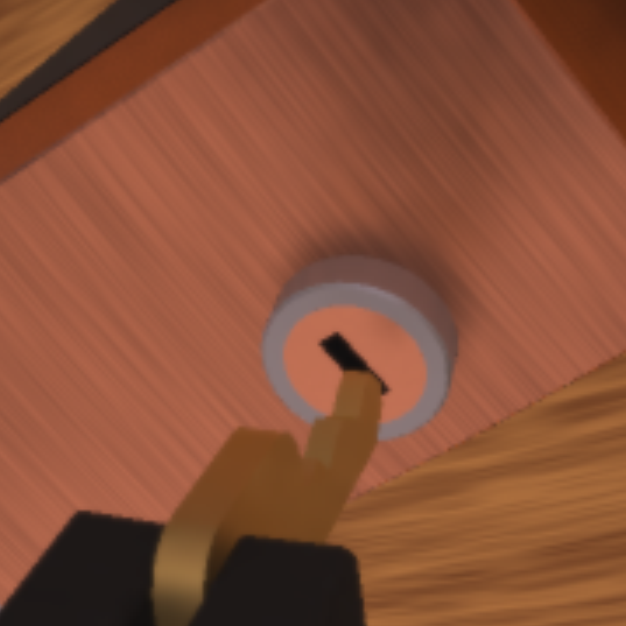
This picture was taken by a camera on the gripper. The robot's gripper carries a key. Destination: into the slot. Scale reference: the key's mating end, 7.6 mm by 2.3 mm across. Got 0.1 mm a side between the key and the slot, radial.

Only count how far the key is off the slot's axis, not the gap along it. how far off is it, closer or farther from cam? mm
closer, 2.2 mm
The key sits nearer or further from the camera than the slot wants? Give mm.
Nearer, 2.2 mm.
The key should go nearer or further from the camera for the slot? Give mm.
Further, 2.2 mm.
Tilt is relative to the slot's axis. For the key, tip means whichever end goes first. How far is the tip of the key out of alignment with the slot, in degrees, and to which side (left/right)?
7 degrees, right
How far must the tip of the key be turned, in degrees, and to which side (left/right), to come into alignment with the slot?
7 degrees, left
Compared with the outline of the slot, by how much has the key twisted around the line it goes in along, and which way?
Clockwise, 34°.
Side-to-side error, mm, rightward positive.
1.9 mm
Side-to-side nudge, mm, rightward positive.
-1.9 mm
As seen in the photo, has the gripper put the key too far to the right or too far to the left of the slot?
It has put it too far to the right.
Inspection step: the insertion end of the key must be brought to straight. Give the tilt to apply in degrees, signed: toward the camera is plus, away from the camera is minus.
5°
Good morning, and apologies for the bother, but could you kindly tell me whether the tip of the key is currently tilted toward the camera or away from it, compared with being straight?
Away
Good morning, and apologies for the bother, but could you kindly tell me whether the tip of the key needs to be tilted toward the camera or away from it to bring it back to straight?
Toward
